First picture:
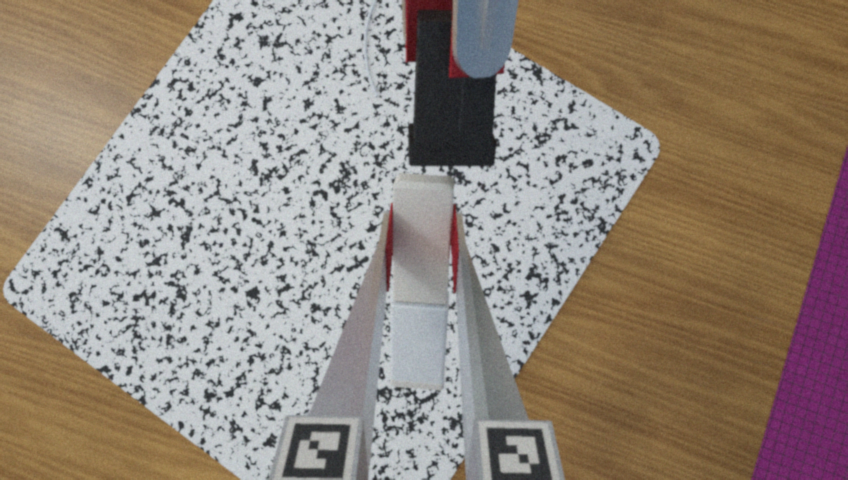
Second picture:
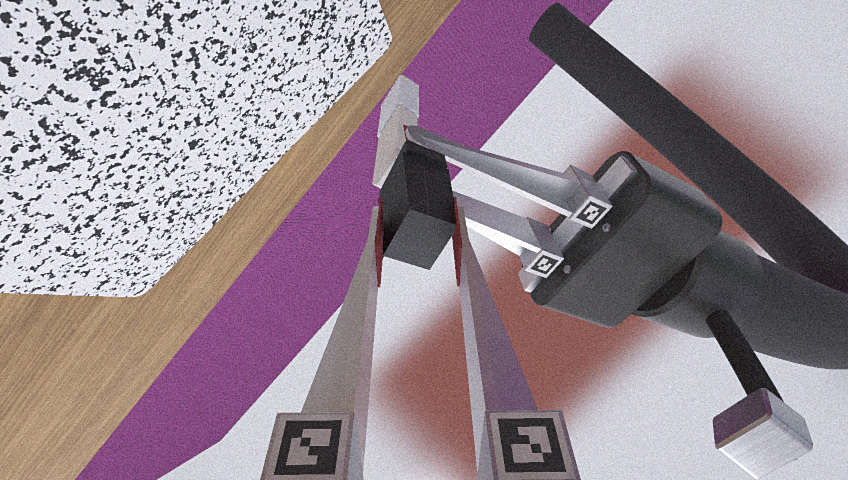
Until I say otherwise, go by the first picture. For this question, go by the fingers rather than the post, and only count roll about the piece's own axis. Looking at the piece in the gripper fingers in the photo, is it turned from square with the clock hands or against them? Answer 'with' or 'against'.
with

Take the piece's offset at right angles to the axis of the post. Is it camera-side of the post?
Yes.

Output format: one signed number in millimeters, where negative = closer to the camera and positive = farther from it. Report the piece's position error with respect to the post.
-4.0

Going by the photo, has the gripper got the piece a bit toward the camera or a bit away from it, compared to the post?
A bit toward the camera, 4.0 mm.

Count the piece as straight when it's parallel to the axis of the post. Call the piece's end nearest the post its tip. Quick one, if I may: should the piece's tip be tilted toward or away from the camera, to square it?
Toward

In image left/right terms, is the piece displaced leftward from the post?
No

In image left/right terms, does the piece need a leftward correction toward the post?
Yes

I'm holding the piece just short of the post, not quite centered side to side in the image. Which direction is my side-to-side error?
Rightward.

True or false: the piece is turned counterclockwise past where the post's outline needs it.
True

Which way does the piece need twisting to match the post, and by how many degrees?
Clockwise, 7°

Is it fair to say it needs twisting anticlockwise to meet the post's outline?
No
